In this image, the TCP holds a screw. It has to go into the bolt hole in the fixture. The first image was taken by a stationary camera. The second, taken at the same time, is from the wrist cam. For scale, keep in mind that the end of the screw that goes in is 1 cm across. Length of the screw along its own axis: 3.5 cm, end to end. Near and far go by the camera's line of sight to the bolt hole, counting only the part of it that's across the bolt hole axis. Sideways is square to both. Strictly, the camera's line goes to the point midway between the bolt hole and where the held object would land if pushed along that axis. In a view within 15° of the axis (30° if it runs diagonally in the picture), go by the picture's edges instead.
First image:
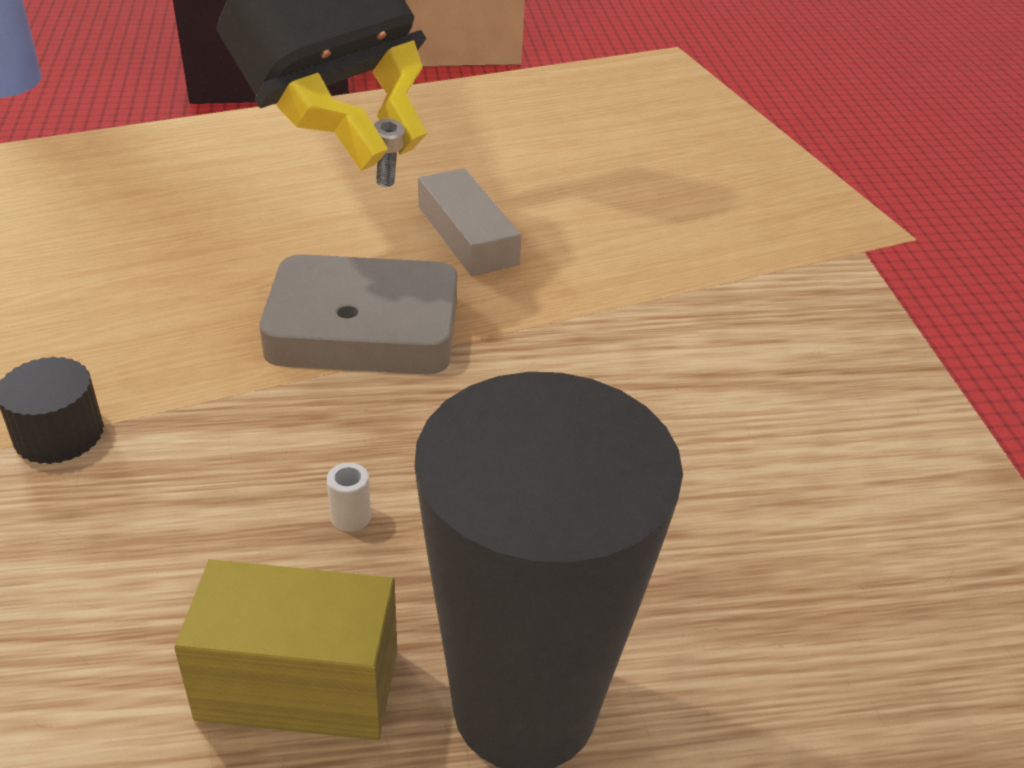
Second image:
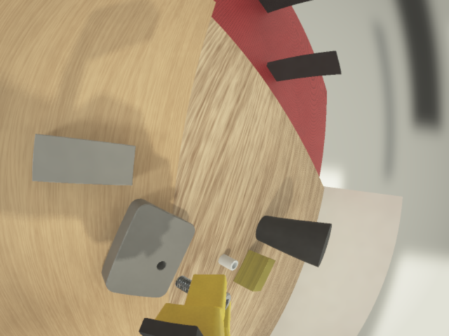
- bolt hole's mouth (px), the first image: (347, 311)
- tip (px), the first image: (385, 181)
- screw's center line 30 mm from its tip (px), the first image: (388, 134)
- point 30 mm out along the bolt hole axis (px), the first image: (344, 264)
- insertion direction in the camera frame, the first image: [-0.05, 0.76, 0.65]
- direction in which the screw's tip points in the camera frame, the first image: [-0.14, 0.62, 0.77]
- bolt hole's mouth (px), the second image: (161, 265)
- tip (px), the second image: (179, 281)
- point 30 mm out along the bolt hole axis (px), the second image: (178, 281)
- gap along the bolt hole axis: 61.0 mm
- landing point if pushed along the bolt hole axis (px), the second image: (142, 243)
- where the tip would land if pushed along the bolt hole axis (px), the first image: (388, 278)
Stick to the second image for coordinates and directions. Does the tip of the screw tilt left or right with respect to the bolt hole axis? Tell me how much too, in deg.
left, 10°
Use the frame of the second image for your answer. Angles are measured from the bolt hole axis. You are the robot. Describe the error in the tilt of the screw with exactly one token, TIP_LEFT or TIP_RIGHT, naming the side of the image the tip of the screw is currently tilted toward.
TIP_LEFT
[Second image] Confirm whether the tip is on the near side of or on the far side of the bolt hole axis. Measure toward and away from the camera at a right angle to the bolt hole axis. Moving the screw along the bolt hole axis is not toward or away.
near side
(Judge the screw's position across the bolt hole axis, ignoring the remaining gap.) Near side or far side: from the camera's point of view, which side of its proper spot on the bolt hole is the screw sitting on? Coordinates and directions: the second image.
Near side
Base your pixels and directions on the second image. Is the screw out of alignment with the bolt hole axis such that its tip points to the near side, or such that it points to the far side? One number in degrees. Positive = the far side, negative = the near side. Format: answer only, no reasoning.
-6
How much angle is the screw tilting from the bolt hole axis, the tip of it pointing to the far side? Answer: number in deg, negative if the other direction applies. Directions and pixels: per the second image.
-6
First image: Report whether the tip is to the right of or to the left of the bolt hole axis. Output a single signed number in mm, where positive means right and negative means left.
22.9
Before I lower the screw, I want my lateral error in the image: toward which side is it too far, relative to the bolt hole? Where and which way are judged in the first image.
The right.
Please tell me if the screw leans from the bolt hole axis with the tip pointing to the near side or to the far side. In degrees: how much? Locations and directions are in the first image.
far side, 11°
